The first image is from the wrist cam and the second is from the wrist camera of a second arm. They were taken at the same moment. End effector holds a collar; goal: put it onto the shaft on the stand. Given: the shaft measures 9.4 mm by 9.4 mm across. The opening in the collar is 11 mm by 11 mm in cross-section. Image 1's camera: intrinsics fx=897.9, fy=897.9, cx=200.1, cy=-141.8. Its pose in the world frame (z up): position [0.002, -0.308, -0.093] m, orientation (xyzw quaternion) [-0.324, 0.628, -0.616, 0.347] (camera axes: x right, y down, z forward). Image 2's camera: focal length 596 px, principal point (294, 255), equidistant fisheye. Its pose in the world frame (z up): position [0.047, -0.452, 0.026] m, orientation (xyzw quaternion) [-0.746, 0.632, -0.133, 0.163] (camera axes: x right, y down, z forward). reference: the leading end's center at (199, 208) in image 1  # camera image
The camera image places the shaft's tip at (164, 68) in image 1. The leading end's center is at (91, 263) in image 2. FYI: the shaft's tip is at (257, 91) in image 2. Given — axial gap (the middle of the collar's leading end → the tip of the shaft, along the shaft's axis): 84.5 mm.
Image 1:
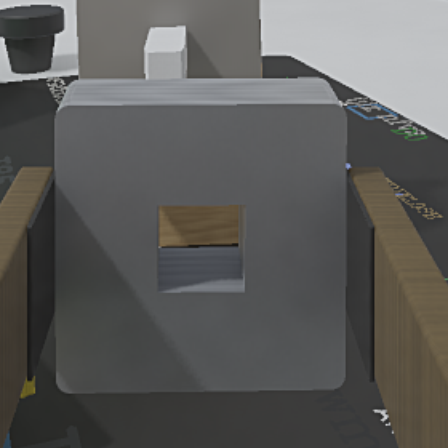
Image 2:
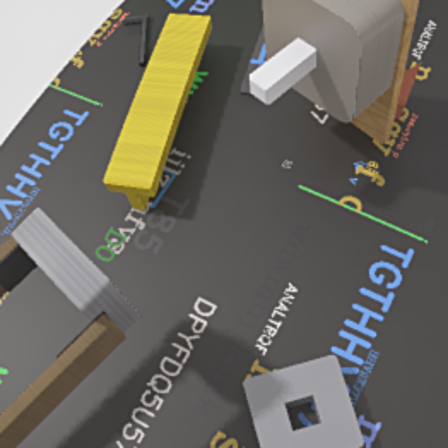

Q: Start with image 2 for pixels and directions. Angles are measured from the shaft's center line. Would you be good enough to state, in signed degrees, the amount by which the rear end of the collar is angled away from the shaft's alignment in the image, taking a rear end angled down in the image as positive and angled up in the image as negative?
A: +2.1°

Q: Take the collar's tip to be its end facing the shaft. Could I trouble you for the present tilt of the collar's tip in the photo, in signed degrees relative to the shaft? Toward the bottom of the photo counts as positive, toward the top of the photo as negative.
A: -2.1°

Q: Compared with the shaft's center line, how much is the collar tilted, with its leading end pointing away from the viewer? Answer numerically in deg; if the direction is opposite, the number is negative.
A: -0.9

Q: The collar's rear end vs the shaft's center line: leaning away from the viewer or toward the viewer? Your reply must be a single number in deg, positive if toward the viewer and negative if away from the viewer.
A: -0.9

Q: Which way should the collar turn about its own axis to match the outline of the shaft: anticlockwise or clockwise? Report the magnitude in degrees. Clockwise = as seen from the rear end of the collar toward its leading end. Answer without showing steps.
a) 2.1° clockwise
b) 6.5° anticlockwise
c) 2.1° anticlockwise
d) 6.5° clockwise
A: c

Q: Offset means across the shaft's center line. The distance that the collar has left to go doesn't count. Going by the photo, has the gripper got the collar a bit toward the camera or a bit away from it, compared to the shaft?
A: A bit toward the camera, 4.3 mm.

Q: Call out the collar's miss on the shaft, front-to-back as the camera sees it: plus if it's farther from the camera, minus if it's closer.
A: -4.3 mm

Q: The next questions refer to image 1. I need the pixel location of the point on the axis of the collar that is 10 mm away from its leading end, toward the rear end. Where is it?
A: (200, 241)

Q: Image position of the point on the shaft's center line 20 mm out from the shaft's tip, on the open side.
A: (161, 90)

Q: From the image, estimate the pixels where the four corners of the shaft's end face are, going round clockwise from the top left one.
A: (147, 52), (180, 51), (182, 84), (148, 85)

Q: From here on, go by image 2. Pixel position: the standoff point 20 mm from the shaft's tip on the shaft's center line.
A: (217, 124)

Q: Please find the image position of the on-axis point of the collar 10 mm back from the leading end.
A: (69, 285)

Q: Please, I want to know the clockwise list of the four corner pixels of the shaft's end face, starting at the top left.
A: (249, 79), (264, 90), (265, 103), (250, 92)

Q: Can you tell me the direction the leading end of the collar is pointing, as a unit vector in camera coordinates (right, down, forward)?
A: [0.66, -0.70, 0.27]

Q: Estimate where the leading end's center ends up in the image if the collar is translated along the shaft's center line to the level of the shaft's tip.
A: (273, 103)

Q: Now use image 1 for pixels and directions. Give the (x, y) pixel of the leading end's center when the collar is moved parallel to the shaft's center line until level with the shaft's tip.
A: (199, 67)

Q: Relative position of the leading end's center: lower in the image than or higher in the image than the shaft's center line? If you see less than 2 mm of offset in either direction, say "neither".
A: neither

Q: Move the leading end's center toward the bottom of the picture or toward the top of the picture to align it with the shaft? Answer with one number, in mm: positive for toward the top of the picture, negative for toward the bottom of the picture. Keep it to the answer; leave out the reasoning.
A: -0.3

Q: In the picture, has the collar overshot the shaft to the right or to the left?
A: It has overshot to the right.
